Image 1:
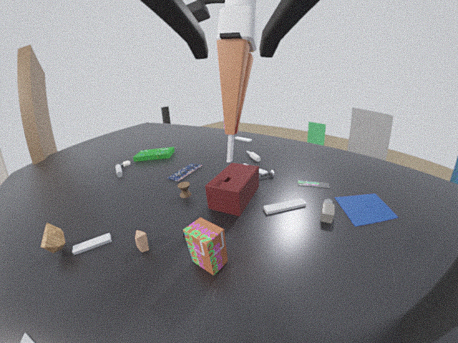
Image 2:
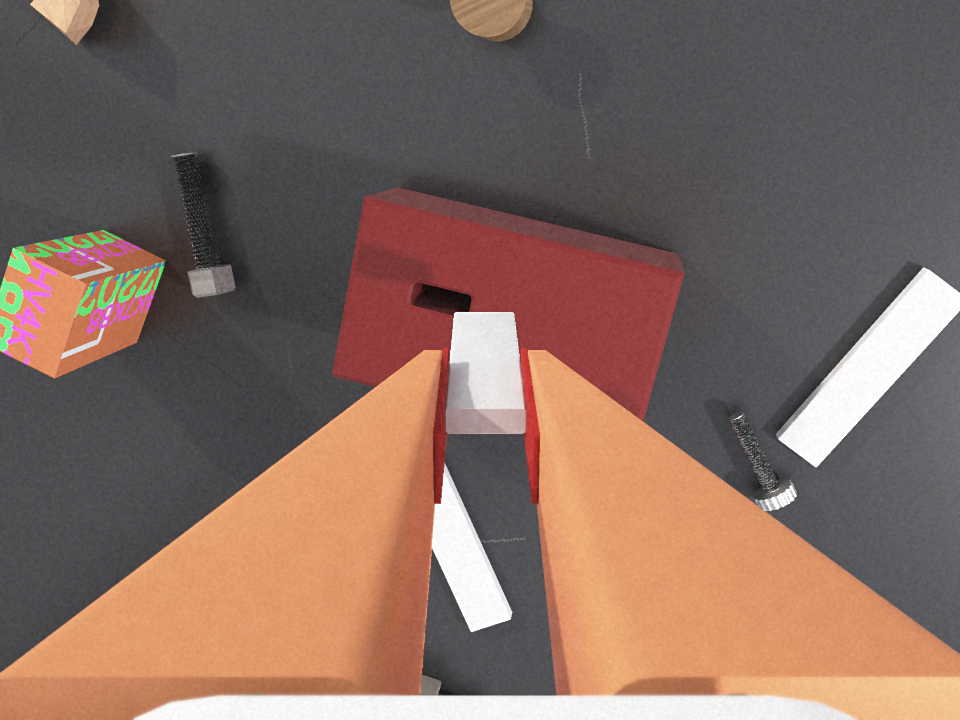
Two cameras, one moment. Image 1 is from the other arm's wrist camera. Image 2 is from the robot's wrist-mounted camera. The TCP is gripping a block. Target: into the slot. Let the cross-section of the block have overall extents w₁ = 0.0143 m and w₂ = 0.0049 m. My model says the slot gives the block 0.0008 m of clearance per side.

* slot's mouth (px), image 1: [227, 179]
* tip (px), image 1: [229, 161]
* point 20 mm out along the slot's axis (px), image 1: [226, 166]
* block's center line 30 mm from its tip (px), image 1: [231, 140]
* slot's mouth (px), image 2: [440, 300]
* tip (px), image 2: [484, 321]
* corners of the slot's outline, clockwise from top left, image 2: [413, 281], [472, 296], [466, 319], [408, 305]
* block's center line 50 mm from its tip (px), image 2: [485, 396]
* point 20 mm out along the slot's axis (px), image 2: [424, 315]
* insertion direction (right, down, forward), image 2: [0.15, -0.23, 0.96]
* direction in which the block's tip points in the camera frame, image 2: [0.00, -0.32, 0.95]
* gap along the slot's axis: 21 mm
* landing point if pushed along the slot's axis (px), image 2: [496, 305]
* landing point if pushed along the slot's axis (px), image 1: [230, 174]
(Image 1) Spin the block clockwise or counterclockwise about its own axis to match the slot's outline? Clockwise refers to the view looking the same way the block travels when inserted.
clockwise
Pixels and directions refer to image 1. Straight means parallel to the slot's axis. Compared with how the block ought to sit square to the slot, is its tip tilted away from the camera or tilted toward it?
Toward it
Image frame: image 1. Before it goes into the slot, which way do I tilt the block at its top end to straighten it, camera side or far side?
Camera side
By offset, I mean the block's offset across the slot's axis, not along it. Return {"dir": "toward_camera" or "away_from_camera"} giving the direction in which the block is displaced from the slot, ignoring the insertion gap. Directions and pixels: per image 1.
{"dir": "away_from_camera"}
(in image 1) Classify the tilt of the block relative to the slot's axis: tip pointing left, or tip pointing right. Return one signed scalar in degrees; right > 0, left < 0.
-7
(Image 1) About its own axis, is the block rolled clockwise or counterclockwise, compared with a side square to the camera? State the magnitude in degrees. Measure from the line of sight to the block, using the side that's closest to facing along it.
Unclear from this view: somewhere between 48 deg clockwise and 1 deg clockwise. I'd look again from closer, or from another side.
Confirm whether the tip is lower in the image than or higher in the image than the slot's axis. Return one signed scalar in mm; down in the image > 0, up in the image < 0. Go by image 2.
1
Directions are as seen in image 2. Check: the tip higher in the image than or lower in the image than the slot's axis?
lower
